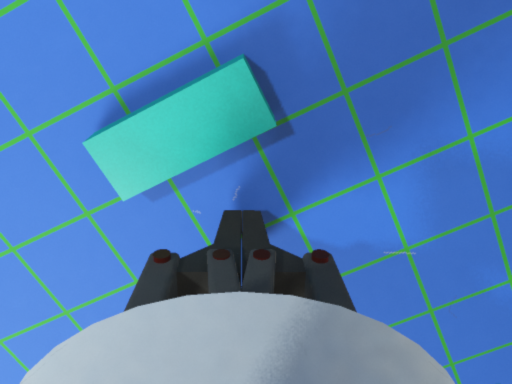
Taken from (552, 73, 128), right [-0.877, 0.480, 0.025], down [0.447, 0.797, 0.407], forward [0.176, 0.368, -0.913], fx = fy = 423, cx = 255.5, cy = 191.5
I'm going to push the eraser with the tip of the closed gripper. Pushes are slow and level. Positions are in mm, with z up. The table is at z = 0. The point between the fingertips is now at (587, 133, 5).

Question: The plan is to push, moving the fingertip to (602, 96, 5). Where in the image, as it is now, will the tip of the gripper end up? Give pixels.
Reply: (139, 162)

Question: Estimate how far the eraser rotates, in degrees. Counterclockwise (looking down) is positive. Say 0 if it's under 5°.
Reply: -30

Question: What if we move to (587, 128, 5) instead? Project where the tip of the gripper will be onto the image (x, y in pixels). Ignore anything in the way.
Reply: (234, 220)

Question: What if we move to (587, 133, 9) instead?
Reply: (241, 239)
